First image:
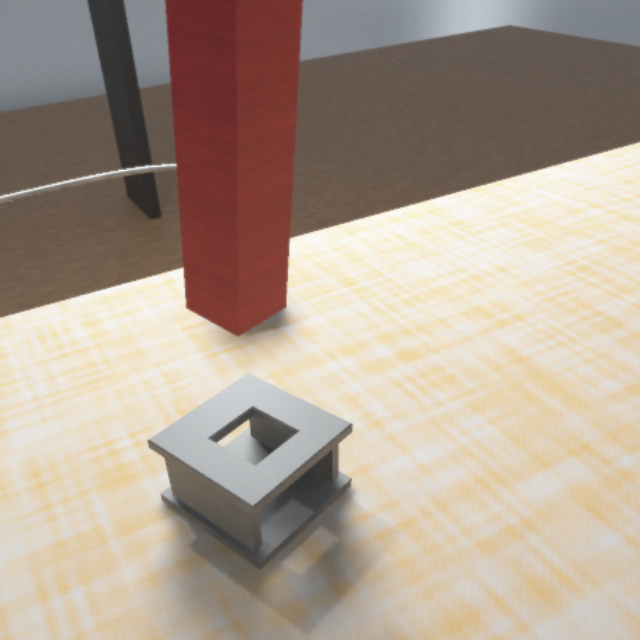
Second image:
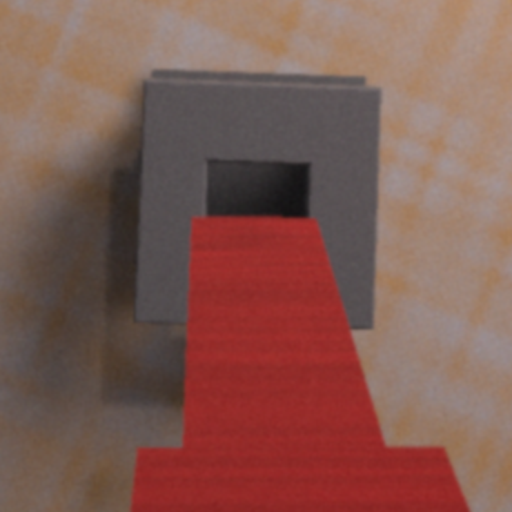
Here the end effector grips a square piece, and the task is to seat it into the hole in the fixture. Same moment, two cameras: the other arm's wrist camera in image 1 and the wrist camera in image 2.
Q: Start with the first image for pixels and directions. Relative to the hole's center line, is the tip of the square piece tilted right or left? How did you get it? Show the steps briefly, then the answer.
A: Tip at (236, 307)
50 mm back along its center line: (235, 80)
If it were straight, that would be at (211, 77)
The difference has a component of 23.0 px right
At about 5.27 px/mm, that's 23.0 / 5.27 = 4.4 mm
Its tail end leans asin(4.4 / 50) = 5° that way, so its tip points left
=> left

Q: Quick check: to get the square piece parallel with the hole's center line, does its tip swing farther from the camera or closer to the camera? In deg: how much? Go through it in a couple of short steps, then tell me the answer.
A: If it were straight, the square piece would be seen about 61° from end-on
It's seen about 57° from end-on
Its tail end leans 61 - 57 = 4° closer to the camera, so its tip points farther from the camera
=> closer, 4 deg

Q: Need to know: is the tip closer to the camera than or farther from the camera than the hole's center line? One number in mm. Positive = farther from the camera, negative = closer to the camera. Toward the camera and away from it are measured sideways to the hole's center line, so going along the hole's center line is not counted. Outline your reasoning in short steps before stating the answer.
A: Tip at (236, 307), hole at (253, 434)
Gap along the axis ≈ 41.5 mm
Pushed straight in, it lands at (250, 437)
Its miss has a component of 2.7 px closer to the camera
Scale that way ≈ 2.3 px/mm
Offset = 2.7 / 2.3 = 1.2 mm
=> -1.2
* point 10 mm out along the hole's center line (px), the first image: (250, 406)
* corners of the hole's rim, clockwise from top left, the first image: (210, 438), (252, 407), (297, 431), (255, 464)
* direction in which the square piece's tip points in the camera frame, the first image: [-0.04, 0.73, 0.68]
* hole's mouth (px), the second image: (255, 215)
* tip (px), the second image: (252, 278)
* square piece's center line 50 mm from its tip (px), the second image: (274, 475)
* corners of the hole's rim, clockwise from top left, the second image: (207, 162), (307, 165), (304, 267), (203, 264)
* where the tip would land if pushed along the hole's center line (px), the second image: (246, 216)
